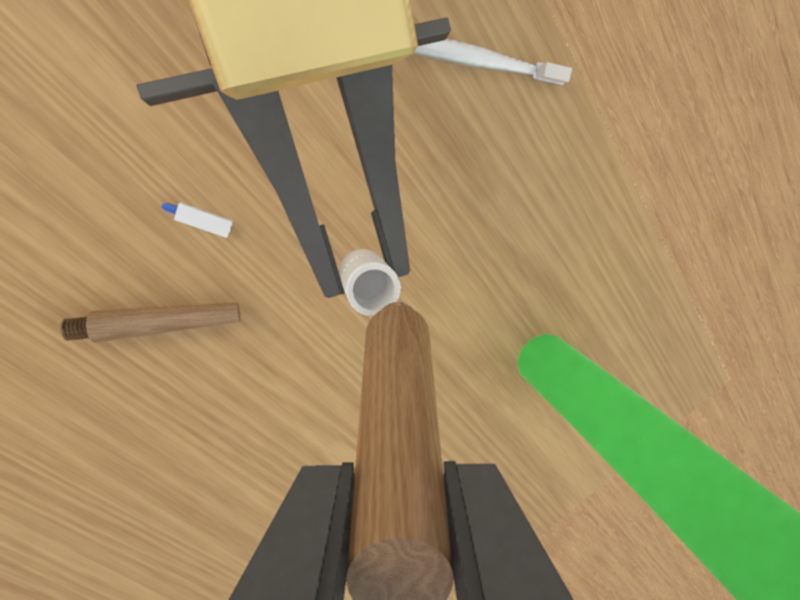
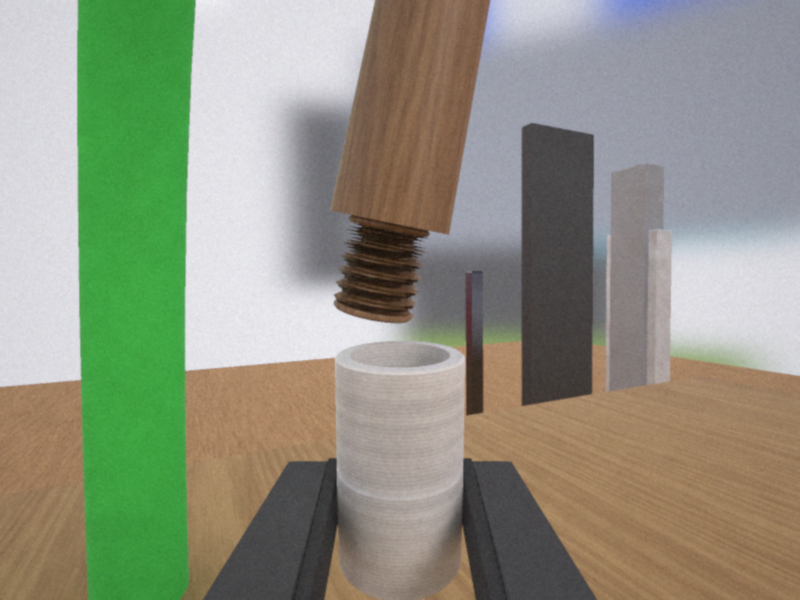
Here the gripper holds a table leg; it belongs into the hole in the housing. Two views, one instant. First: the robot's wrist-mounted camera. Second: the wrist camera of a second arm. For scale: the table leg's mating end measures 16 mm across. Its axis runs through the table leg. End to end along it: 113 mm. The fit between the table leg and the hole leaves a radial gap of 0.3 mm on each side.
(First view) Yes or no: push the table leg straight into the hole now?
No. Tilt the table leg's back end 12° right, pivoting on its tip. Move the table leg 8.3 mm left and 11.4 mm up in the image. Then push it straight in.
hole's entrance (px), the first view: [373, 290]
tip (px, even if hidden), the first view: [397, 320]
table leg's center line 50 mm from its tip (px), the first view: [398, 377]
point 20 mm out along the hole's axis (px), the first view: [382, 304]
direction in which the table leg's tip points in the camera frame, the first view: [-0.01, -0.27, 0.96]
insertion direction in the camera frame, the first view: [-0.21, -0.26, 0.94]
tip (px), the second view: [372, 312]
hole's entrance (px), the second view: [399, 353]
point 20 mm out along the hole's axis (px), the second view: [399, 230]
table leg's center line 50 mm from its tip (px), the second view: [426, 36]
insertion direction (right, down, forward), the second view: [0.00, 0.99, 0.12]
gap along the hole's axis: 5.0 mm
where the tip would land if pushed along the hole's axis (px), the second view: [372, 337]
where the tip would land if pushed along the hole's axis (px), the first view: [394, 316]
